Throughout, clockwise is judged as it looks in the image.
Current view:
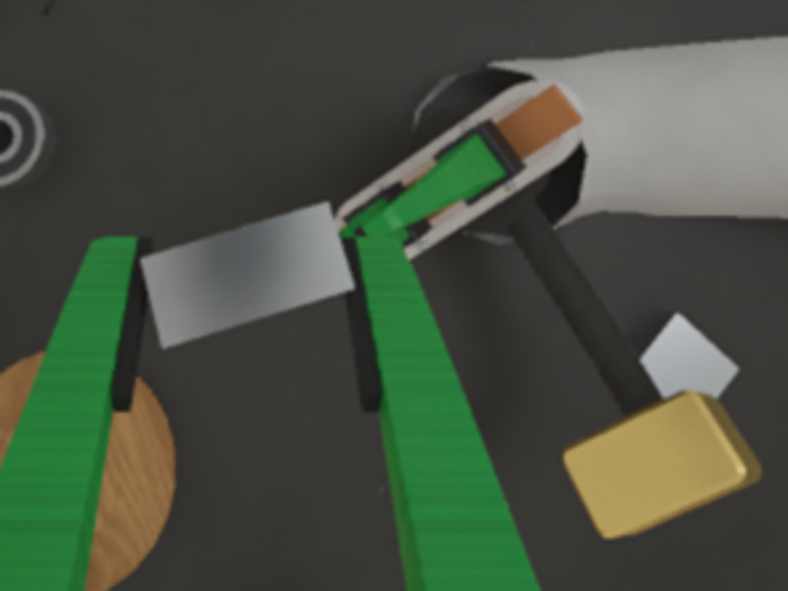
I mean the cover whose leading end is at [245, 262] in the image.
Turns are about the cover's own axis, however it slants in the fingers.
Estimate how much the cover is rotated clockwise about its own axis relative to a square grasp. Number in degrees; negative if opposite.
-16
